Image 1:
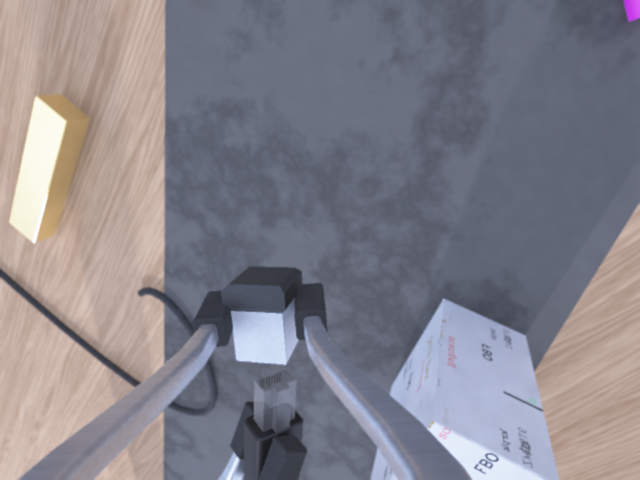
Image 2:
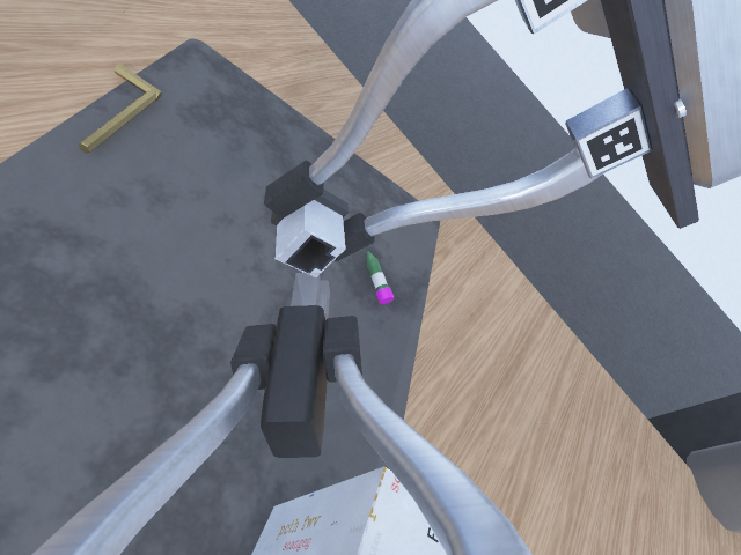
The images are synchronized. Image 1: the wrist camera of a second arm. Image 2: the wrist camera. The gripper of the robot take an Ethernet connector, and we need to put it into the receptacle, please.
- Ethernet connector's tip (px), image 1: [275, 380]
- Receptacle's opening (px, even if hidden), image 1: [270, 349]
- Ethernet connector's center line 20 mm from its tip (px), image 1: [273, 431]
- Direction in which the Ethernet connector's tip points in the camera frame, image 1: [0.06, -0.96, -0.28]
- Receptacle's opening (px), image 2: [310, 255]
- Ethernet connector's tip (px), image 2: [310, 286]
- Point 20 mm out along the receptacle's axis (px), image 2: [311, 306]
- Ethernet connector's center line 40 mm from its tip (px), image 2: [295, 411]
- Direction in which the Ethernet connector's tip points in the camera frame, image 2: [-0.01, -0.70, 0.72]
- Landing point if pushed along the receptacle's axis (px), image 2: [309, 257]
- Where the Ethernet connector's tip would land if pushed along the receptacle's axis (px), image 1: [272, 347]

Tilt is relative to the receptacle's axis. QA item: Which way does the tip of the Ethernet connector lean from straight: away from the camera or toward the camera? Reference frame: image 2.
The tip leans 4° away from the camera.

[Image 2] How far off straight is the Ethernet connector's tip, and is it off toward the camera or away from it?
4°, away from the camera

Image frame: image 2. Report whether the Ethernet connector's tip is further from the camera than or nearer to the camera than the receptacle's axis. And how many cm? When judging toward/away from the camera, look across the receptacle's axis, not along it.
Further, 0.12 cm

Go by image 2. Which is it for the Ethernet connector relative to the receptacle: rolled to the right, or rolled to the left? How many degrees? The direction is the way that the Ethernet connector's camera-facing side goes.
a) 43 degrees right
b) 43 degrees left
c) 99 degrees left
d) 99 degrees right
b

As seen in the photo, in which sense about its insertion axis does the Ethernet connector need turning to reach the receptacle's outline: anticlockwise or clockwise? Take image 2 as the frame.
clockwise
